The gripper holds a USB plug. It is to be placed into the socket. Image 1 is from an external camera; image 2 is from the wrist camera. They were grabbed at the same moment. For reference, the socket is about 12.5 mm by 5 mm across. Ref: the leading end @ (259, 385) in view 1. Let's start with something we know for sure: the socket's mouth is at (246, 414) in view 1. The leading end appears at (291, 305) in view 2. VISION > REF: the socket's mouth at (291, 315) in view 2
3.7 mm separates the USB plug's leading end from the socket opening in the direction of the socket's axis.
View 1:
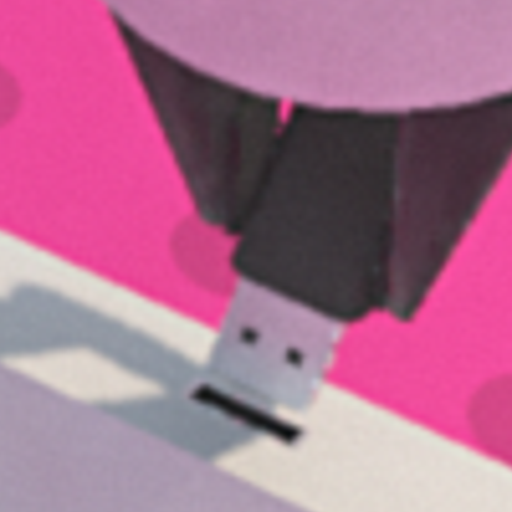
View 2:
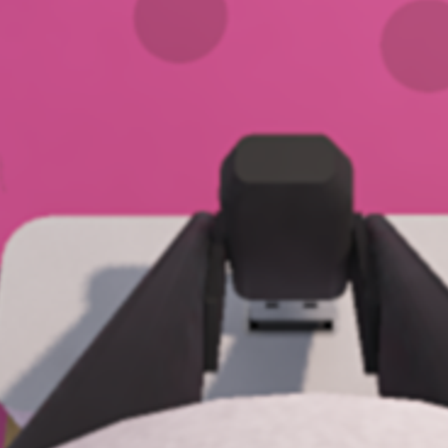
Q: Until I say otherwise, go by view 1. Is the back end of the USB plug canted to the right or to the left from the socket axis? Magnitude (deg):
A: 0 degrees
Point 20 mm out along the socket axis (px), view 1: (311, 252)
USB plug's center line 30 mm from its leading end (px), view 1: (363, 135)
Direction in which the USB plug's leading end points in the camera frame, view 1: [-0.24, 0.80, 0.55]
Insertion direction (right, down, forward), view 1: [-0.24, 0.80, 0.55]
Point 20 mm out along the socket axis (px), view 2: (287, 259)
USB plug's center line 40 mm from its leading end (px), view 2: (285, 173)
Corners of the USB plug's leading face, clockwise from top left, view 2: (250, 290), (333, 290), (334, 320), (249, 320)
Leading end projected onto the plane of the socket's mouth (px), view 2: (292, 314)
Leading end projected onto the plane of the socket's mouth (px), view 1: (248, 414)
